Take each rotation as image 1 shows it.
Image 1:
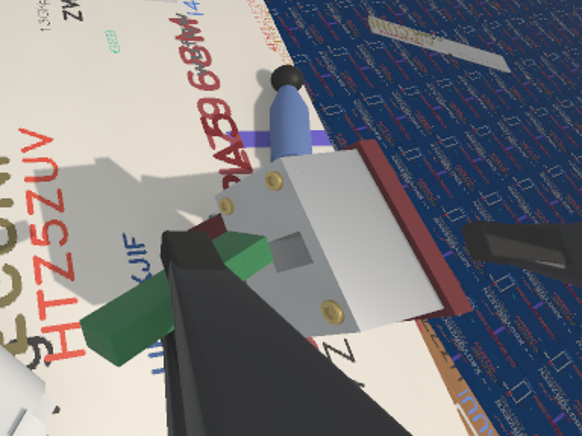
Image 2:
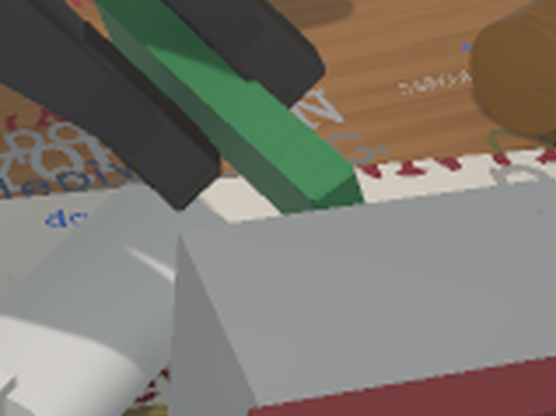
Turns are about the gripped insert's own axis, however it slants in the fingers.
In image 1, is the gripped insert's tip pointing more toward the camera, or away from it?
away

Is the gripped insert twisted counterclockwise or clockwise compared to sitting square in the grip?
counterclockwise

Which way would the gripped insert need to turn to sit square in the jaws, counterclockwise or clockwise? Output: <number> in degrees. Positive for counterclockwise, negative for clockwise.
-22
